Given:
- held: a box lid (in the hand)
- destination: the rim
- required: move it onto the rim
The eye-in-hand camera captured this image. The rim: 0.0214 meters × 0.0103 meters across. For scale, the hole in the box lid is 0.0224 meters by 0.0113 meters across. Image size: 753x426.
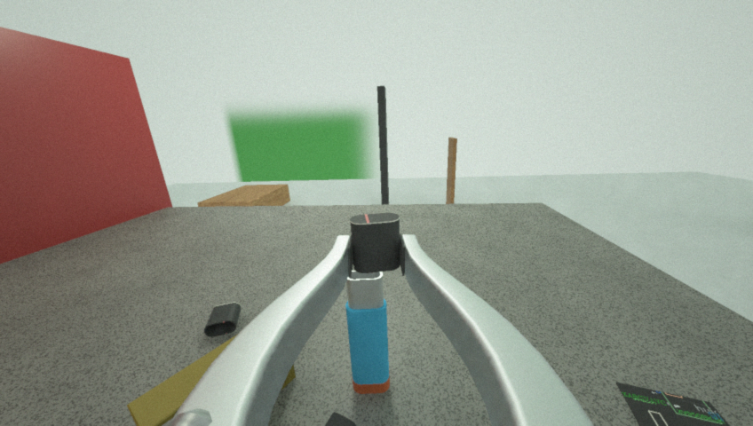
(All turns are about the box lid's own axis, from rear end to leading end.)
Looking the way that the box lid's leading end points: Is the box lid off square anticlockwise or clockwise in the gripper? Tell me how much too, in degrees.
7 degrees anticlockwise

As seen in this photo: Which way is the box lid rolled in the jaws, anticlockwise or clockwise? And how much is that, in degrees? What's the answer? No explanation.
7 degrees anticlockwise
